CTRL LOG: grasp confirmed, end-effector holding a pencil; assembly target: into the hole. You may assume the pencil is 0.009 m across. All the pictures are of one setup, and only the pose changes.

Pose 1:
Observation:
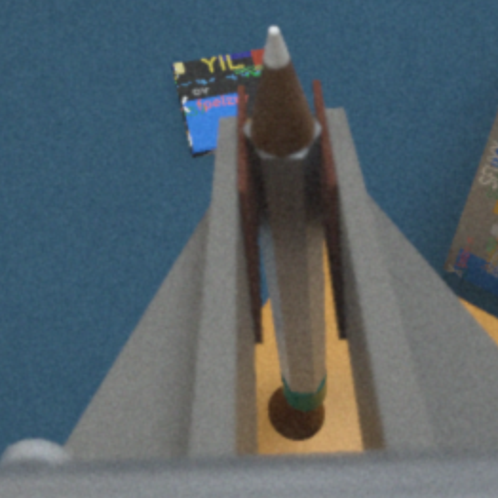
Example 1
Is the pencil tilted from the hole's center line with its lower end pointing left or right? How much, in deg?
Right, 4°

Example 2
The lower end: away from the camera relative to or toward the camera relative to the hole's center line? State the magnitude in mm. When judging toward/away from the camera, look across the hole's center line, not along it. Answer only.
Away, 3.9 mm

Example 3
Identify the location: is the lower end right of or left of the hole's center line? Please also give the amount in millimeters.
Right, 1.2 mm
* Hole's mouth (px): (296, 411)

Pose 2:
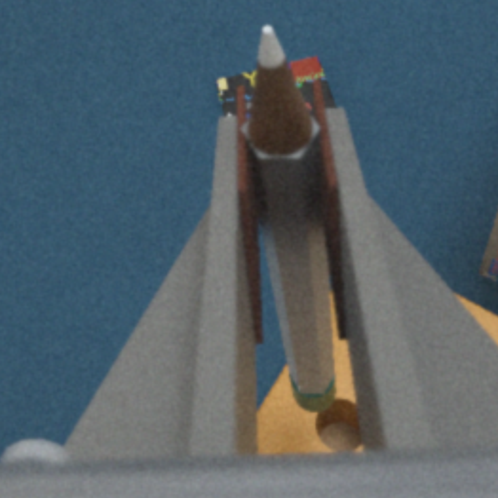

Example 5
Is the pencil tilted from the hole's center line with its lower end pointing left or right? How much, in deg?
Right, 1°

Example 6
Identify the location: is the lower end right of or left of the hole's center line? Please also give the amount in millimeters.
Left, 5.6 mm
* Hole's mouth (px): (341, 425)

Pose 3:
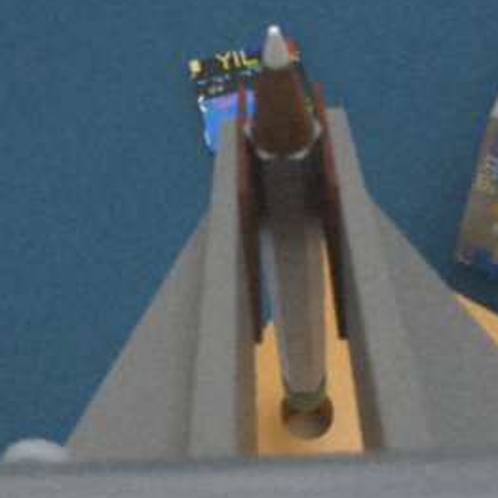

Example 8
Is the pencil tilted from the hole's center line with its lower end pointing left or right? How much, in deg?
0°

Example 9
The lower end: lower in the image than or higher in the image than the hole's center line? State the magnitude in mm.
0.0 mm

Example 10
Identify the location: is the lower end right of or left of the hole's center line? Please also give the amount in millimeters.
0.0 mm
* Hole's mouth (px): (306, 411)

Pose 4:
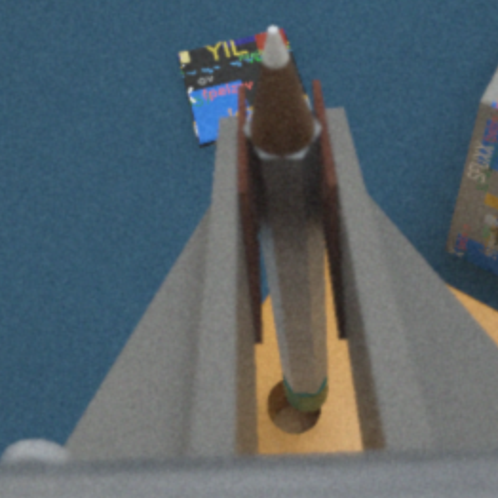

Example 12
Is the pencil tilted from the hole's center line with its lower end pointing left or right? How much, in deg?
0°

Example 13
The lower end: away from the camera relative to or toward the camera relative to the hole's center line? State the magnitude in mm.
Toward, 0.2 mm

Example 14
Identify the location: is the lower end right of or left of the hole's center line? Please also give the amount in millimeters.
Right, 2.9 mm
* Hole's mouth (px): (294, 405)

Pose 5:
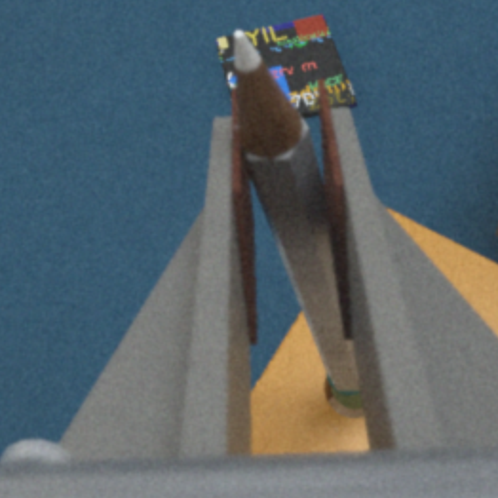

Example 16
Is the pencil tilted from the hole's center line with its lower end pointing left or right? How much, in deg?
Right, 7°

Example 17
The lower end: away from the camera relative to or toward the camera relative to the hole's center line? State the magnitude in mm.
Toward, 1.9 mm

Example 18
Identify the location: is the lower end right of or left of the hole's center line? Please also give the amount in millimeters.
Right, 0.4 mm
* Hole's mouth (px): (352, 389)

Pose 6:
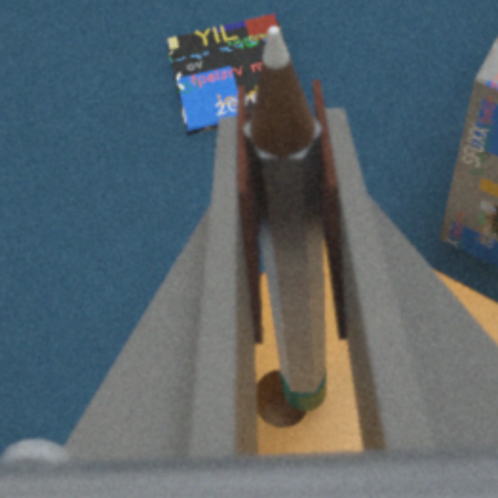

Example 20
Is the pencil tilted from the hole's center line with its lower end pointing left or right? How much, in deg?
0°

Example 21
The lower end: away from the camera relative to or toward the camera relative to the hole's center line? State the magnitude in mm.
Away, 0.6 mm

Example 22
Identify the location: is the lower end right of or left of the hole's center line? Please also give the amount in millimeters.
Right, 5.0 mm
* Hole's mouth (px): (281, 398)

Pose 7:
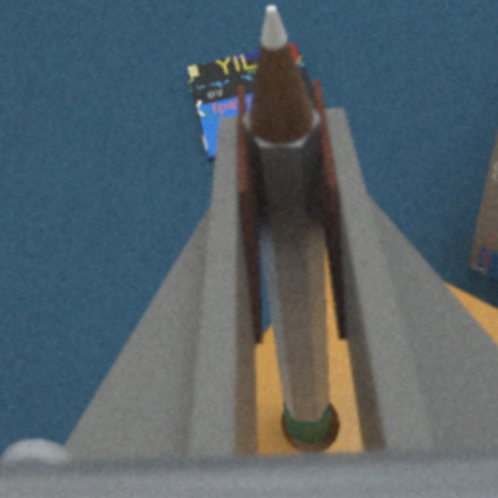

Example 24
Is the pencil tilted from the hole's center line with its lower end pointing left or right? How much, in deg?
0°

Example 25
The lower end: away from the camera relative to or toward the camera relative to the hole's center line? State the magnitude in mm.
Away, 0.1 mm

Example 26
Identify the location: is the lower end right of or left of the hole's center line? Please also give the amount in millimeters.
Left, 0.4 mm
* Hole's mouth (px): (310, 422)

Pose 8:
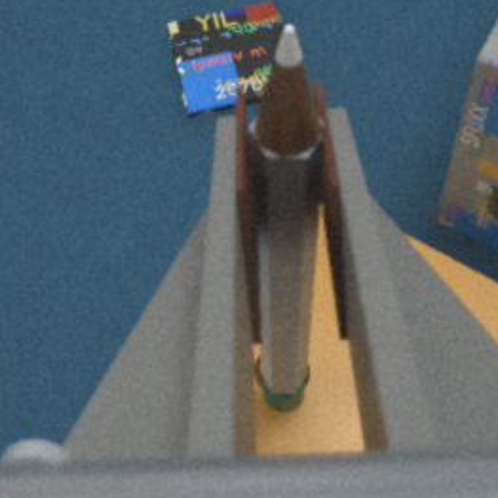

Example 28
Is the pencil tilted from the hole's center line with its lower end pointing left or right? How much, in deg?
Left, 2°

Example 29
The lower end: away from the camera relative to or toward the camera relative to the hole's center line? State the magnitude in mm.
Toward, 4.8 mm
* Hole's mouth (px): (282, 370)
